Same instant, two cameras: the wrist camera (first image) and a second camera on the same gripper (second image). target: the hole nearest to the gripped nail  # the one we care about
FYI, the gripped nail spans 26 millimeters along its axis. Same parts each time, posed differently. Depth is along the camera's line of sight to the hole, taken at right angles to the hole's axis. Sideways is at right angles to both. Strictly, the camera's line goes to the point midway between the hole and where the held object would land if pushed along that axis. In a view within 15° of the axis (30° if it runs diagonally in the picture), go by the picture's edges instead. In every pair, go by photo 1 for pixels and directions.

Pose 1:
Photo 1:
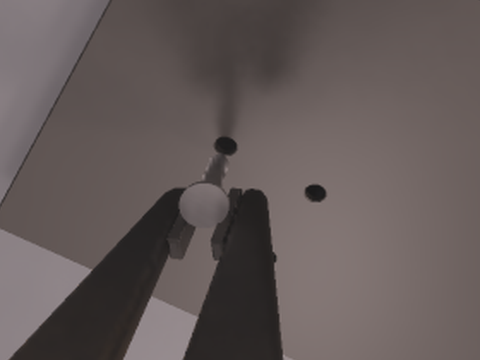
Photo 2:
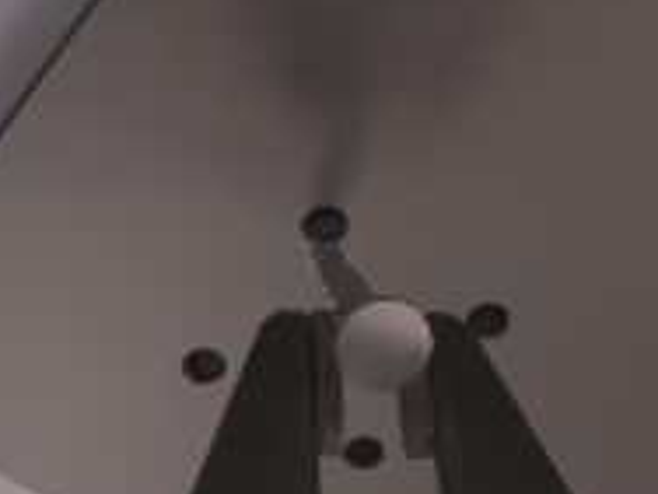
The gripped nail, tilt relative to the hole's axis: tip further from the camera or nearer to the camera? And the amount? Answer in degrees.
16° further

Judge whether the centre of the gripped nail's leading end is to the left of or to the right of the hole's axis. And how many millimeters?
0 mm
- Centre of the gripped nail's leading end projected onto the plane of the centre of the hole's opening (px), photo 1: (222, 152)

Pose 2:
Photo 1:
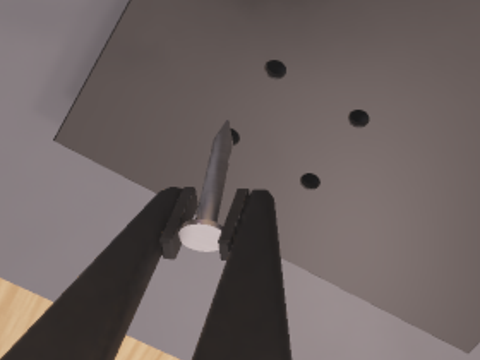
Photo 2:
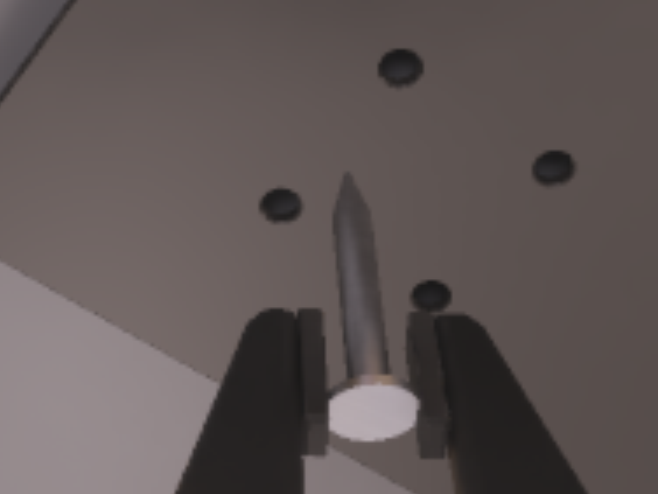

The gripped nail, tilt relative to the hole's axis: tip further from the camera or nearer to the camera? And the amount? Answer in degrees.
13° nearer

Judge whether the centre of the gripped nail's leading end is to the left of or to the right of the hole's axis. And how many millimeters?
5 mm left
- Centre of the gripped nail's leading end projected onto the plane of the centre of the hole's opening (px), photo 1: (246, 78)
